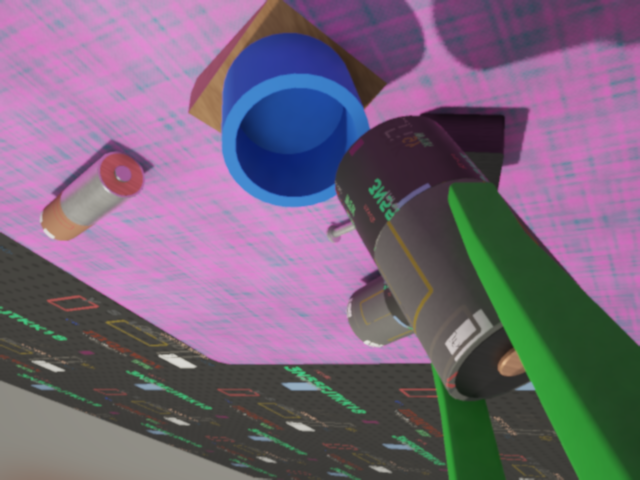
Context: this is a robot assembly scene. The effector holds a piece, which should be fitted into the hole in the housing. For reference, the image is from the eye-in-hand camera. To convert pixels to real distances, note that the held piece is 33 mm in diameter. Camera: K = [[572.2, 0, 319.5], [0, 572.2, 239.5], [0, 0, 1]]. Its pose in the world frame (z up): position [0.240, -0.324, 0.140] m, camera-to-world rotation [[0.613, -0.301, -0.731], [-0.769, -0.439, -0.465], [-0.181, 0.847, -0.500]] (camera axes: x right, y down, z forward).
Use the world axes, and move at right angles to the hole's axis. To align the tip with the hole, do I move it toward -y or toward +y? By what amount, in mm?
+y, 19.2 mm
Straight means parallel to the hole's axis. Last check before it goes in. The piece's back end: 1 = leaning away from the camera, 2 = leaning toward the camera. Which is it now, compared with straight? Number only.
1
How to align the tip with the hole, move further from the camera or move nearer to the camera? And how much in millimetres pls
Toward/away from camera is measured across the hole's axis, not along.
Nearer, 7.5 mm
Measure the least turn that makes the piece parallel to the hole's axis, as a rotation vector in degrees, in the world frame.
[-13, -2, 7]
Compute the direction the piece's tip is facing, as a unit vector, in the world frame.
[-0.48, 0.25, -0.84]
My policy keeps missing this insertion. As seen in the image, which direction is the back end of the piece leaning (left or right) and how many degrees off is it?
Right, 10 degrees
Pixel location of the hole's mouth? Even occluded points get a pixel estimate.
(297, 146)
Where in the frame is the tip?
(392, 168)
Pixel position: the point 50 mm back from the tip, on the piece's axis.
(493, 311)
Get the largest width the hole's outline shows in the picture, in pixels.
123 px
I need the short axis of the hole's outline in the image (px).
108 px
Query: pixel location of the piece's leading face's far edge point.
(399, 209)
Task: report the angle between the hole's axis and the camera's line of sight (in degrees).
29°
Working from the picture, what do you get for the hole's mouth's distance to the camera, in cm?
16.2 cm
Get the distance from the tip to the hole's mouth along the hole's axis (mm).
13.8 mm
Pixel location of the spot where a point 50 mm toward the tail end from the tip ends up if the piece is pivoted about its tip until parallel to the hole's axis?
(447, 299)
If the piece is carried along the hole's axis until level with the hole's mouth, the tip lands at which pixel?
(381, 143)
